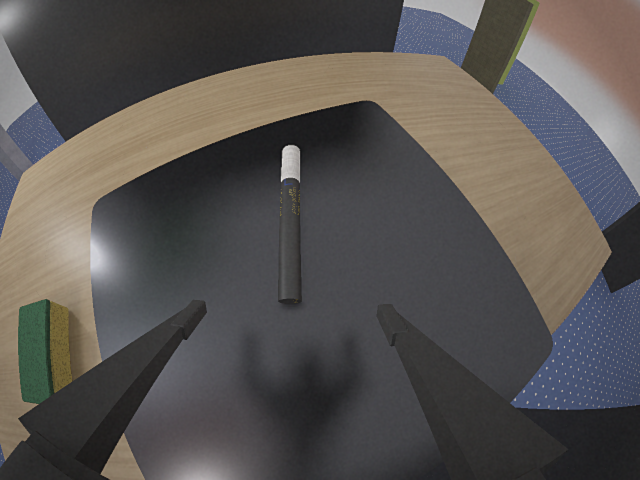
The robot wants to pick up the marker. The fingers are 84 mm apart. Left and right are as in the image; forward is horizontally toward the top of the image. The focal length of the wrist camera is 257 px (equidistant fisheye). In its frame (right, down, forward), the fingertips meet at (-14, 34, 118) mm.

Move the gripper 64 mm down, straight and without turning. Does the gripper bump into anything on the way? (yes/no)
yes
